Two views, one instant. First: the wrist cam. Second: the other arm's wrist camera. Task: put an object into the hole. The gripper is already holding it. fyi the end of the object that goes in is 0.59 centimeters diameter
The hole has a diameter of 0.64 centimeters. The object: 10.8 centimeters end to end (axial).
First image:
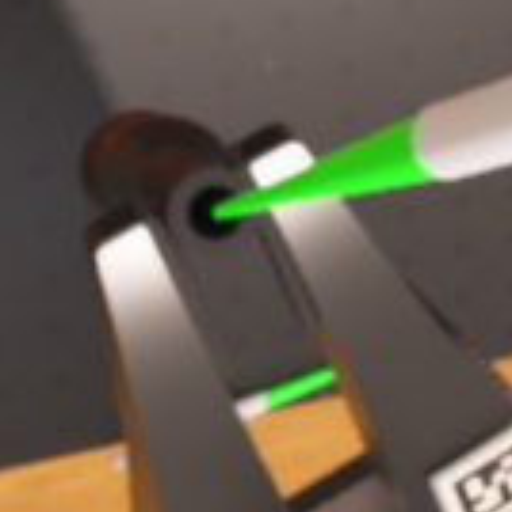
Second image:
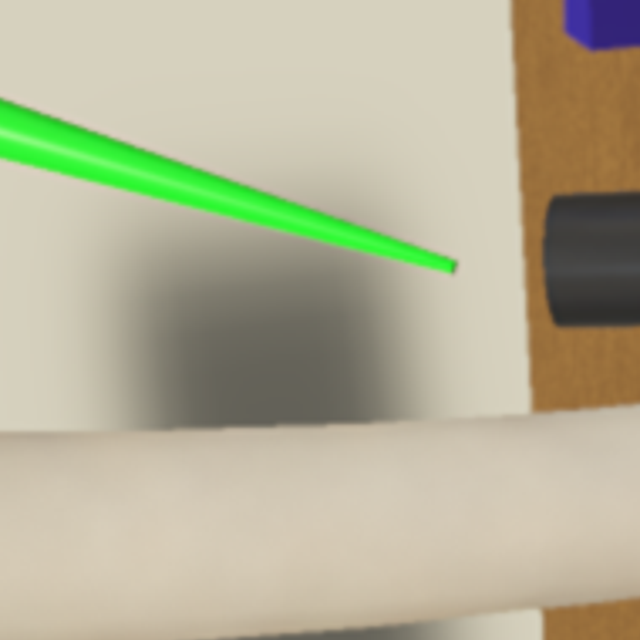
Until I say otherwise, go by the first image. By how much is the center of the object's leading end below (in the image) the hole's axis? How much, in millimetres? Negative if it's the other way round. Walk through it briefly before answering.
Tip at [218, 211], hole at [214, 212]
Gap along the axis ≈ 8.7 mm
Pushed straight in, it lands at [208, 206]
Its miss has a component of 6.6 px toward the top of the picture
Scale that way ≈ 8.71 px/mm
Offset = 6.6 / 8.71 = 0.8 mm
Answer: -0.8

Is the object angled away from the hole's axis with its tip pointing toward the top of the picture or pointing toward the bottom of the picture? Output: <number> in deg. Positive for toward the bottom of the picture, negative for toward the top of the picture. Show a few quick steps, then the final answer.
Tip at [218, 211]
50 mm back along its center line: [430, 145]
If it were straight, that would be at [290, 254]
The difference has a component of 104.1 px toward the top of the picture
At about 11.69 px/mm, that's 104.1 / 11.69 = 8.9 mm
Its tail end leans asin(8.9 / 50) = 10° that way, so its tip points toward the bottom of the picture
Answer: 10

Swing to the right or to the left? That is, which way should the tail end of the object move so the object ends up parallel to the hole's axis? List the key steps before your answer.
Tip at [218, 211]
50 mm back along its center line: [430, 145]
If it were straight, that would be at [290, 254]
The difference has a component of 144.3 px to the right
At about 11.52 px/mm, that's 144.3 / 11.52 = 12.5 mm
Its tail end leans asin(12.5 / 50) = 14° that way, so its tip points to the left
Answer: Left

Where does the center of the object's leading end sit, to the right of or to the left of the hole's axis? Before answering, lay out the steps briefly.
Tip at [218, 211], hole at [214, 212]
Gap along the axis ≈ 8.7 mm
Pushed straight in, it lands at [208, 206]
Its miss has a component of 6.0 px to the left
Scale that way ≈ 8.78 px/mm
Offset = 6.0 / 8.78 = 0.7 mm
Answer: Left
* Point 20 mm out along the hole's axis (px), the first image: [237, 226]
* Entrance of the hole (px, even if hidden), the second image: [558, 261]
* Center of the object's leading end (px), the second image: [454, 267]
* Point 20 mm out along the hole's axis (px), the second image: [317, 268]
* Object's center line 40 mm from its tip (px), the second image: [32, 138]
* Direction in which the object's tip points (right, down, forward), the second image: [0.93, 0.27, -0.26]
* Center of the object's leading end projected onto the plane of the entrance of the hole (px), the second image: [561, 264]

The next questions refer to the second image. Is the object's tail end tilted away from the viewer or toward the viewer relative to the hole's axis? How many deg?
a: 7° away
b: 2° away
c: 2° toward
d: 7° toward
b

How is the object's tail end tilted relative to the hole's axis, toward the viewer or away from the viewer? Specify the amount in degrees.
Away, 2°
